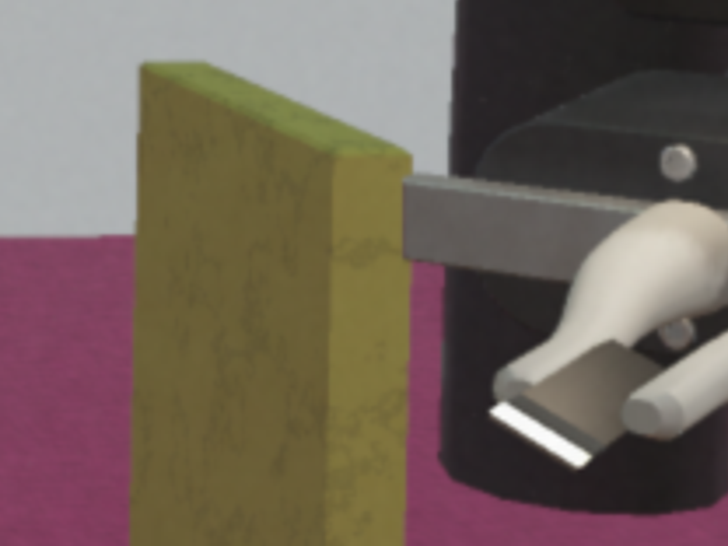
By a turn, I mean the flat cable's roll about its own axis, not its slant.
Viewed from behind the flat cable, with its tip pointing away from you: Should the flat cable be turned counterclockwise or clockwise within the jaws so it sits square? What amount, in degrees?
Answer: Clockwise, 25 degrees
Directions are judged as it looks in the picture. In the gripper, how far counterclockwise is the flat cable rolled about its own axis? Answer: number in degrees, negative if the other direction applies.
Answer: -25
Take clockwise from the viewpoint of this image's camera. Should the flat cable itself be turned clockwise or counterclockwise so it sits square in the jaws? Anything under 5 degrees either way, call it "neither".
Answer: Counterclockwise
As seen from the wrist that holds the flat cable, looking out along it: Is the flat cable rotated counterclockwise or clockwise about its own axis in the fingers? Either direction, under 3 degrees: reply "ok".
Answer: Counterclockwise
